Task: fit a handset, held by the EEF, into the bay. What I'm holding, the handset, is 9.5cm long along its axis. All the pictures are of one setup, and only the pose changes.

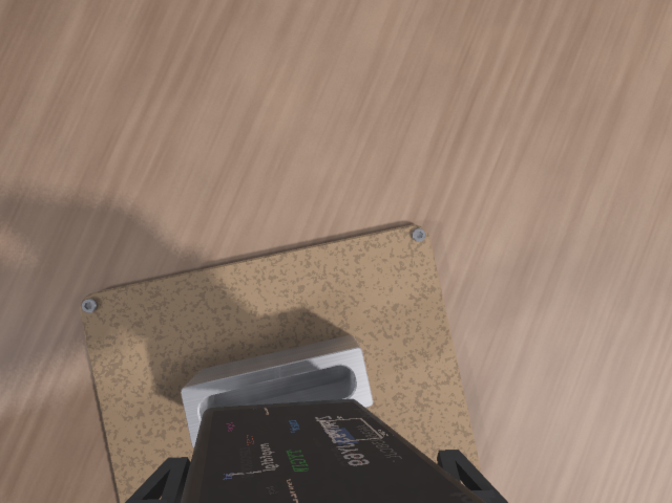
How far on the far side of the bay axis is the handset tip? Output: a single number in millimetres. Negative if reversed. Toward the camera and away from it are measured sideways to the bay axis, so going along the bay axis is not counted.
0.5
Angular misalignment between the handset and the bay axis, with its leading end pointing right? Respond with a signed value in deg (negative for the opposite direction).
-9
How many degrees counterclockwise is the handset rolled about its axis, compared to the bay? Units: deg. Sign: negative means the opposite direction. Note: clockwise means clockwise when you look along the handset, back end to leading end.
-13
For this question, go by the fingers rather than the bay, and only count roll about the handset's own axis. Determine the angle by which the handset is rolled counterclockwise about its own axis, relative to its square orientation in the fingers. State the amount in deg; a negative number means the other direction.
-2

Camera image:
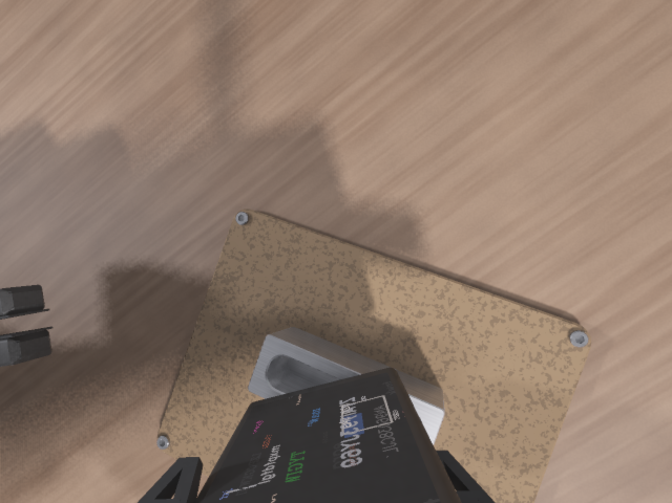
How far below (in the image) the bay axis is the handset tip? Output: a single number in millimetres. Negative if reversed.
-3.2
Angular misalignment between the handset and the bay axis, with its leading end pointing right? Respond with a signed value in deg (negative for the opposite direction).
-13
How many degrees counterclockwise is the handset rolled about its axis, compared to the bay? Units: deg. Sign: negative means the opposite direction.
34
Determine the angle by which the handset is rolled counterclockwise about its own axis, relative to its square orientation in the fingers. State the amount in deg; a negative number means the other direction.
13

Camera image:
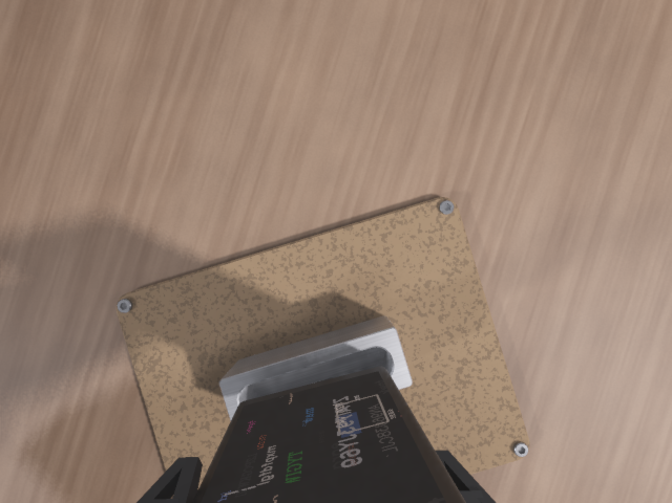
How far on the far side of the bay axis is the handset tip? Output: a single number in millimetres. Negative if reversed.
0.2
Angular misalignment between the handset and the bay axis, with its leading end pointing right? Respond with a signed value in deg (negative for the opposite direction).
-3
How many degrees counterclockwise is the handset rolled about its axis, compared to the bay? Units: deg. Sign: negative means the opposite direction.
-3
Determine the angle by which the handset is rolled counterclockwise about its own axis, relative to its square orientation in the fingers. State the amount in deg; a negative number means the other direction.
12

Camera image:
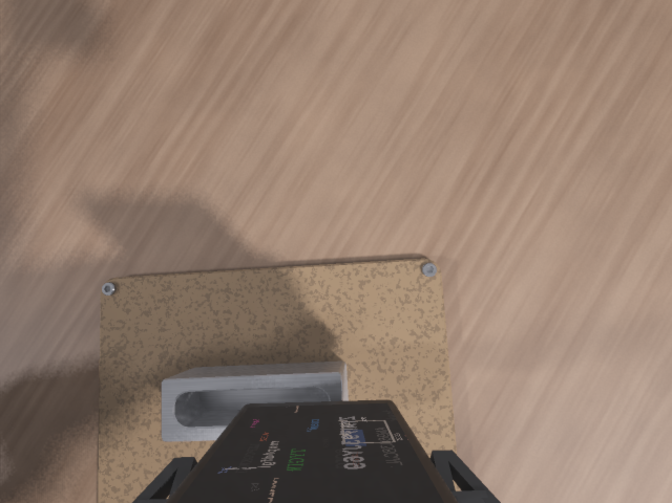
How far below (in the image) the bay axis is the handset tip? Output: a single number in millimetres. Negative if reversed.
-1.2
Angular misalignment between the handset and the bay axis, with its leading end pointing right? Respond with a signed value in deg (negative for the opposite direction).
-6
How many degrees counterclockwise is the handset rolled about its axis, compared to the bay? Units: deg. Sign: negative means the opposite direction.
-2
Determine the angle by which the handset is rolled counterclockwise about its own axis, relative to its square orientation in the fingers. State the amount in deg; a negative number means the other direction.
0
